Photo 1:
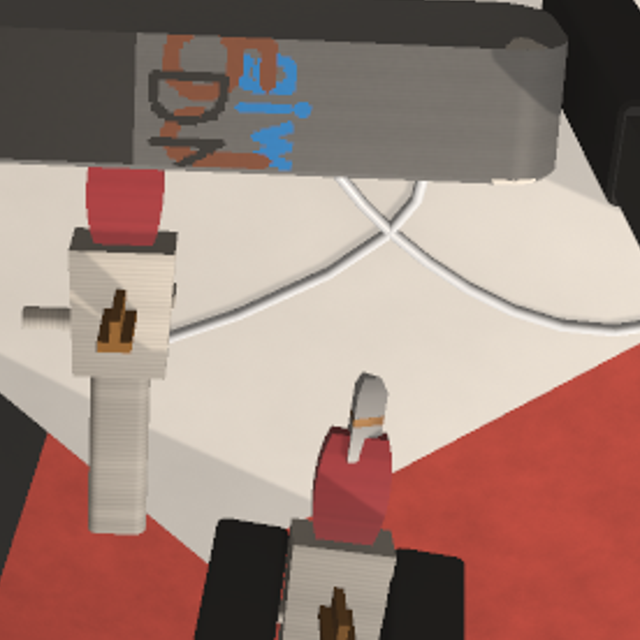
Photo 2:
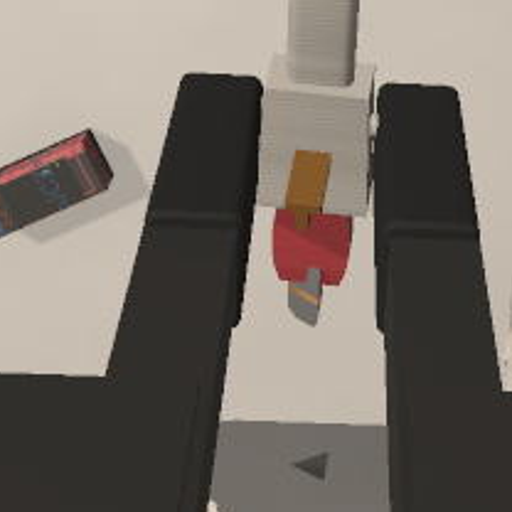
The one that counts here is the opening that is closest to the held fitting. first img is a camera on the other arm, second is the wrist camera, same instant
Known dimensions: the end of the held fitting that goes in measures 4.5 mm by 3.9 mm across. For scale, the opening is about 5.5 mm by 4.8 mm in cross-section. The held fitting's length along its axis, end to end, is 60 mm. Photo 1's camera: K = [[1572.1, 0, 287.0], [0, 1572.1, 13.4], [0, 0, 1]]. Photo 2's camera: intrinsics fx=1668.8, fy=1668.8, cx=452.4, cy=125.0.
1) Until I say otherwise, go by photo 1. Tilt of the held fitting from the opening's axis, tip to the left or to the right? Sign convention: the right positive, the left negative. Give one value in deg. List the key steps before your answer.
Tip at [369, 376]
30 mm back along its center line: [331, 605]
If it were straight, that would be at [354, 592]
The difference has a component of 21.1 px to the left
At about 8.03 px/mm, that's 21.1 / 8.03 = 2.6 mm
Its tail end leans asin(2.6 / 30) = 5° that way, so its tip points to the right
Answer: 5
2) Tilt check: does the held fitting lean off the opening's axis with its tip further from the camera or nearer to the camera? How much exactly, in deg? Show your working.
Tip at [369, 376]
30 mm back along its center line: [331, 605]
If it were straight, that would be at [354, 592]
The difference has a component of 18.3 px nearer to the camera
At about 4.91 px/mm, that's 18.3 / 4.91 = 3.7 mm
Its tail end leans asin(3.7 / 30) = 7° that way, so its tip points further from the camera
Answer: 7° further
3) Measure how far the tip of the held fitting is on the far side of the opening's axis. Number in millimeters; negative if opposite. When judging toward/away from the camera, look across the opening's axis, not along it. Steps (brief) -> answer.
Photo 1: tip at [369, 376], opening at [392, 145]
Photo 2: tip at [308, 319], opening at [314, 464]
Let g be the gap along the axis, d the offset away from photo 1's camera, and s the offset to the right in photo 1
s ≈ -0.7 mm
In photo 1 it looks 28.0 mm out along the axis: 0.94 g - 0.33 d = 28.0
In photo 2 it looks 17.4 mm out along the axis: 0.72 g + 0.69 d + 0.05 s = 17.4
Solving: g = 28.3 mm, d = -4.3 mm
Answer: -4.3
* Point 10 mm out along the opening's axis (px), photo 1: [386, 223]
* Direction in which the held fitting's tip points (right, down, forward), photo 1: [0.15, -0.98, -0.14]
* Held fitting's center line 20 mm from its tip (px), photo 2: [314, 197]
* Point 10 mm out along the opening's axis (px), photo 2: [310, 407]
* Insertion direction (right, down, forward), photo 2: [0.00, 0.85, 0.53]
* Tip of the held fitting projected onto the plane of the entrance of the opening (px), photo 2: [319, 487]
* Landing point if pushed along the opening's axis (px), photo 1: [385, 157]
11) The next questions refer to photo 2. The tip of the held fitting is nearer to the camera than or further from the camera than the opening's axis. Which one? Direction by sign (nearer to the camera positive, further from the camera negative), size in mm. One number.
4.4
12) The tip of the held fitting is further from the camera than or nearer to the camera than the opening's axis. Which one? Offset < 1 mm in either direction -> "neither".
Nearer
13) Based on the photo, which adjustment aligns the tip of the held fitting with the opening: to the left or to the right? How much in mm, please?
0.4 mm left
